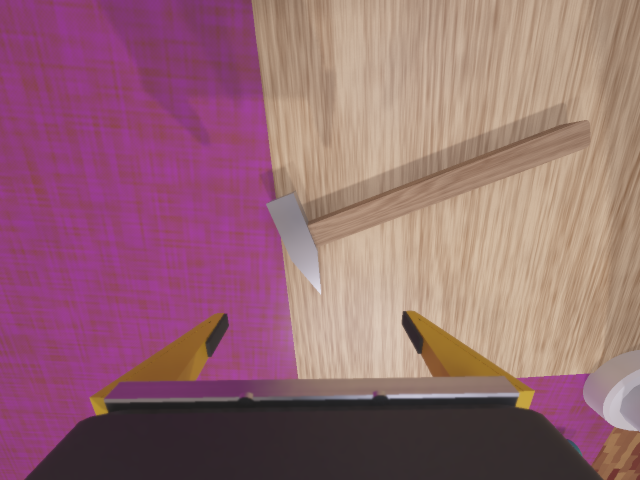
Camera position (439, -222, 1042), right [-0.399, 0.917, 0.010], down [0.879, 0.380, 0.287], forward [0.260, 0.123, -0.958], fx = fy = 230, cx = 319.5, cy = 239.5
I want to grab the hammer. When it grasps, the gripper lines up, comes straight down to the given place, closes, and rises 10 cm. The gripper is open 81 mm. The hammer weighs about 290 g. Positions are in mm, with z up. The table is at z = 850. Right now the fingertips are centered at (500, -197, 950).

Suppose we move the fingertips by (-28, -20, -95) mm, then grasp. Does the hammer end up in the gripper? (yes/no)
no

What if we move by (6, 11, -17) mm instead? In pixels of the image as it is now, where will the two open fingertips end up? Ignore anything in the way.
(257, 315) and (403, 313)

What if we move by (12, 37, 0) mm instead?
(293, 363) and (454, 361)
